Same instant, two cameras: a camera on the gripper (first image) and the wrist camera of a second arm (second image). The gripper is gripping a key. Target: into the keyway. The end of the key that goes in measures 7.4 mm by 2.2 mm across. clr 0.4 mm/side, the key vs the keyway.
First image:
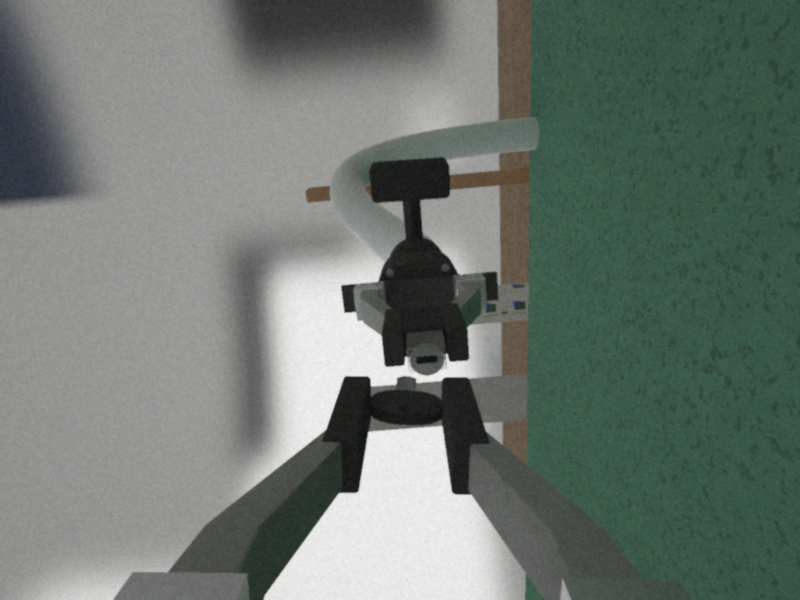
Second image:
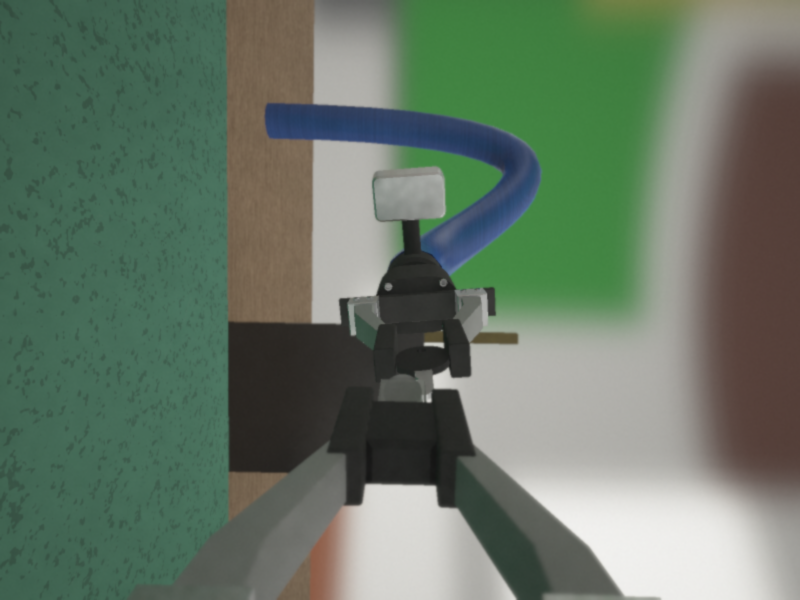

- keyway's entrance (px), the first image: (426, 359)
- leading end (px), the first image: (406, 378)
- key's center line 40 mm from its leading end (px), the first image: (405, 418)
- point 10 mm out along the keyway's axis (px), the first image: (428, 369)
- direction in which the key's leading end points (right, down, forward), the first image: [0.01, -0.12, 0.99]
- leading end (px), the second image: (425, 397)
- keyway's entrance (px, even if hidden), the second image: (402, 392)
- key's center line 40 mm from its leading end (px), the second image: (421, 350)
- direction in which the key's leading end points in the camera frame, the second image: [0.00, 0.32, -0.95]
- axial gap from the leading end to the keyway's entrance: 6.4 mm
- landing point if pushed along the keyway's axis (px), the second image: (425, 405)
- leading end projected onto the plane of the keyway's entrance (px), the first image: (406, 372)
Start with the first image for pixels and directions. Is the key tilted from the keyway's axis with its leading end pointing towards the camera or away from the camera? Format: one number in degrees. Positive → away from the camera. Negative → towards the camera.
7
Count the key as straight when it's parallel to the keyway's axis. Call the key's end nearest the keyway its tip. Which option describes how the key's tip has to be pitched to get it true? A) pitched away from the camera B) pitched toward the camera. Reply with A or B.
B
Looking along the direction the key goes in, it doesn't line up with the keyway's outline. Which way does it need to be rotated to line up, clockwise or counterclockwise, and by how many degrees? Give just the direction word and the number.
counterclockwise 8
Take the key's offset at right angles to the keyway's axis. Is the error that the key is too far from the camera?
Yes
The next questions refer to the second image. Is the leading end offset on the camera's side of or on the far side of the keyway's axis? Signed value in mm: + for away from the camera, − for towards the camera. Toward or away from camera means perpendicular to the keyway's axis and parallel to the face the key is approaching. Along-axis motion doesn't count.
4.9
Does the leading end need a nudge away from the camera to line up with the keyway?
no
